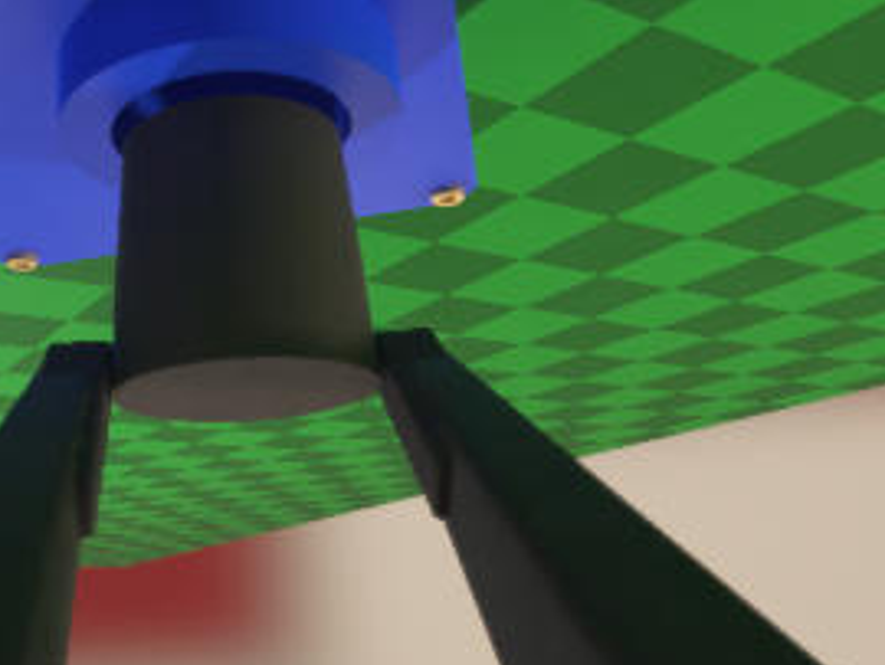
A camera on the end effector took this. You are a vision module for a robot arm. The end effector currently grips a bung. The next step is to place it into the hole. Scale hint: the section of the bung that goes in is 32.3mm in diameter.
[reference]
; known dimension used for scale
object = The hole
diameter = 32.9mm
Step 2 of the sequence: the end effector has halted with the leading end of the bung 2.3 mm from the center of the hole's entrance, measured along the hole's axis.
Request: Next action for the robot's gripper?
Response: It's lined up and straight, so slide it straight in.
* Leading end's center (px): (232,149)
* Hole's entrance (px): (231,134)
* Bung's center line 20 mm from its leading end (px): (240,288)
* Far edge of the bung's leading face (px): (234,194)
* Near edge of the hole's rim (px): (227,70)
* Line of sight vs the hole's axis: 62 deg
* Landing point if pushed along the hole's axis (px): (231,134)
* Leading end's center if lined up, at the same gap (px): (232,149)
